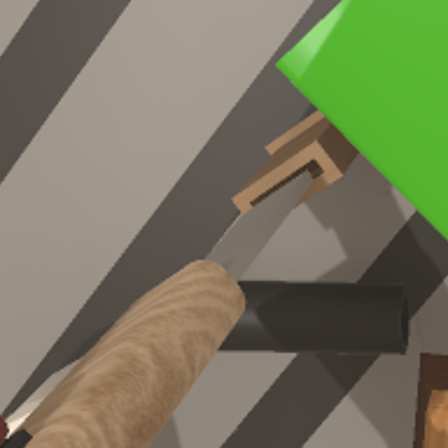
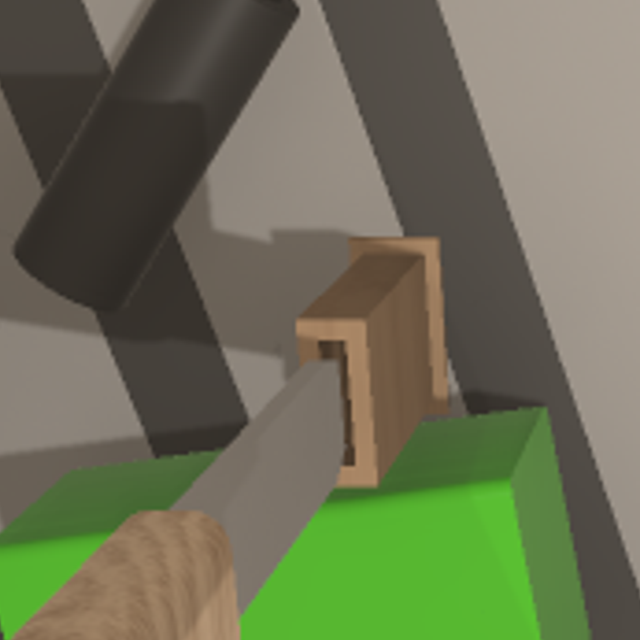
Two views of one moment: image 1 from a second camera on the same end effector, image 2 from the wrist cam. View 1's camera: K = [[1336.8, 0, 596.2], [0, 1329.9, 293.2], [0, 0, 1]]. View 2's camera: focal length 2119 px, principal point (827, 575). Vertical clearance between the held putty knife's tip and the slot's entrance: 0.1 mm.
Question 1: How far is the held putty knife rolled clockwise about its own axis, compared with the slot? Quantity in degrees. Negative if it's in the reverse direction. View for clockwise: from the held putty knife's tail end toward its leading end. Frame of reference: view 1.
0
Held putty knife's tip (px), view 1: (286, 187)
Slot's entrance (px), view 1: (286, 187)
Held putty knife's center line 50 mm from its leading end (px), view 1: (218, 271)
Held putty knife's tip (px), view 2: (336, 404)
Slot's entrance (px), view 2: (337, 404)
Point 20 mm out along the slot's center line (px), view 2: (299, 451)
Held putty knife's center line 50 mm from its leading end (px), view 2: (228, 537)
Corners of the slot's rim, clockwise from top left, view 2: (318, 340), (345, 340), (355, 466), (328, 466)
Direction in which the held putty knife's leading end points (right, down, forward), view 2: [0.00, -0.34, 0.94]
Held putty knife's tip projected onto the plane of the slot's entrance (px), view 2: (337, 404)
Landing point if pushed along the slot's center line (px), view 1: (286, 187)
